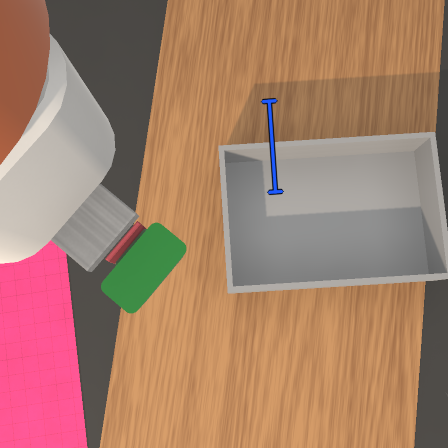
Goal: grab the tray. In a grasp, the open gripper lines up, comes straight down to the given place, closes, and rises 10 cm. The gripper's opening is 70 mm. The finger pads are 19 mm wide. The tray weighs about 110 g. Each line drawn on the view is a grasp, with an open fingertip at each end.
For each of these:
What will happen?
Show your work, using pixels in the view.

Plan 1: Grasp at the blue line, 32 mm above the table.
Open fingertips: [269, 101] and [275, 191]
Way in: clear.
The fingers overlap it by 6 mm from their tips.
Width at the pads: 3 mm
Once gripped, the pads press on it head-on.
Weight: about 110 g
Center of mass: [327, 216], 64 mm horizontally from the middle of where it's gripped
The pads can hold that.
Answer: It's held firmly, and lifts cleanly.
